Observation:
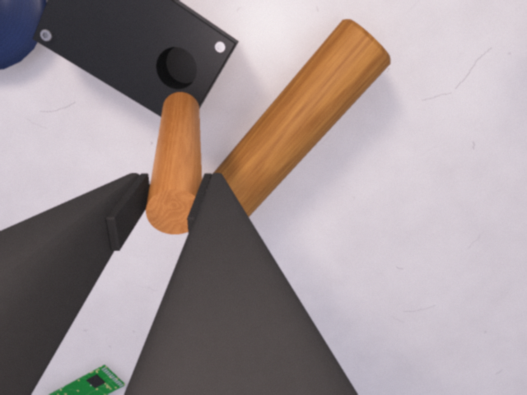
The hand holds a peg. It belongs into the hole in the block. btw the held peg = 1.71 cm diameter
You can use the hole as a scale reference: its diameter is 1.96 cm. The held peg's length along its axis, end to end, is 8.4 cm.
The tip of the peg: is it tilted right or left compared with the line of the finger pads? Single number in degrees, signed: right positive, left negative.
-8

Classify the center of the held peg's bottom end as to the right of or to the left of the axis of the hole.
Right

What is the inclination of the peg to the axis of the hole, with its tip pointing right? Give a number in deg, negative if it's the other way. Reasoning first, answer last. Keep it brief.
Tip at (181, 109)
50 mm back along its center line: (178, 159)
If it were straight, that would be at (155, 136)
The difference has a component of 19.3 px right
At about 2.71 px/mm, that's 19.3 / 2.71 = 7.1 mm
Its rear end leans asin(7.1 / 50) = 8° that way, so its tip points left
Answer: -8

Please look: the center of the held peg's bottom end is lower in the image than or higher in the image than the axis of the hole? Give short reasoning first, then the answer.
Tip at (181, 109), hole at (176, 68)
Gap along the axis ≈ 9.7 mm
Pushed straight in, it lands at (185, 105)
Its miss has a component of 37.3 px toward the bottom of the picture
Scale that way ≈ 2.1 px/mm
Offset = 37.3 / 2.1 = 17.8 mm
Answer: Lower

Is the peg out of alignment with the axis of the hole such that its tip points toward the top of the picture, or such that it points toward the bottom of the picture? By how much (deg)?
11° up

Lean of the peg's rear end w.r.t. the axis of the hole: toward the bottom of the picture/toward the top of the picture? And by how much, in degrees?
11° down
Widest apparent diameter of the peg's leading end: 37 px
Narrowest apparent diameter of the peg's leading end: 34 px
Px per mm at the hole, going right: 2.1
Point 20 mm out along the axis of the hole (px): (167, 73)
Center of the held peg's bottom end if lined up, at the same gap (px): (172, 70)
